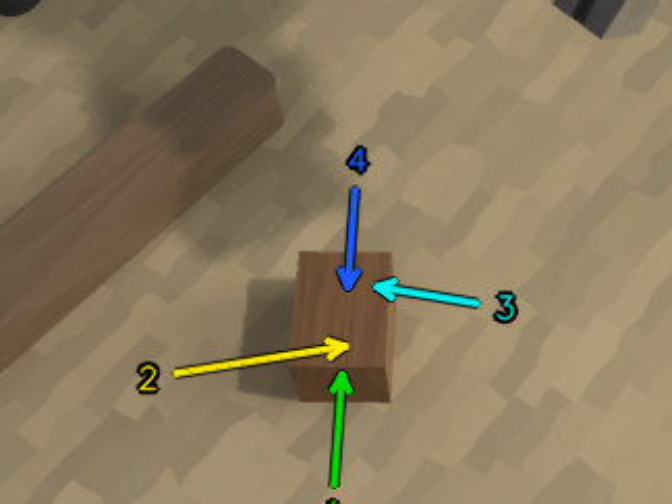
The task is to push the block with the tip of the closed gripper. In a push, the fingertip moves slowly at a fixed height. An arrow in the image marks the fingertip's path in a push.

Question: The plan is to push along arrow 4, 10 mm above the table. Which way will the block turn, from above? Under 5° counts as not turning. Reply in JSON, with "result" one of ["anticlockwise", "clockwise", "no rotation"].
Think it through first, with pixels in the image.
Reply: The push goes from (355, 189) to (347, 287).
In the image, it goes mostly down.
The center of mass is at (345, 327). Projected to the push's height, it's at (346, 331).
The push's line passes through the center of mass.
Pushing down, through the center of mass, slides it with almost no turn.
Answer: {"result": "no rotation"}
